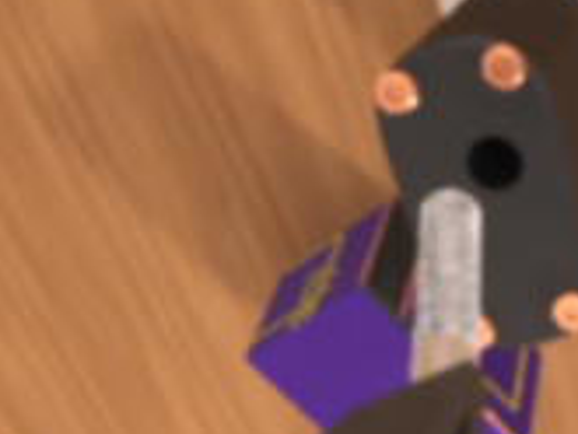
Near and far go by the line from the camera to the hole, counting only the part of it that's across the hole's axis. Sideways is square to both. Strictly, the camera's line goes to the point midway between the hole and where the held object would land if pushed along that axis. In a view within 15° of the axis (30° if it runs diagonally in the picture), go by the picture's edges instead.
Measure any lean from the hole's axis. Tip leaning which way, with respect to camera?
Toward the camera.
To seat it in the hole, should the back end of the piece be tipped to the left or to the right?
left
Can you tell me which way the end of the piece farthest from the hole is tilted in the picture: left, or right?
Right
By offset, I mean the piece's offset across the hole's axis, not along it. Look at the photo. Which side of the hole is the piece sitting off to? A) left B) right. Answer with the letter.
A
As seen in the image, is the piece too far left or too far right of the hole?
Too far left
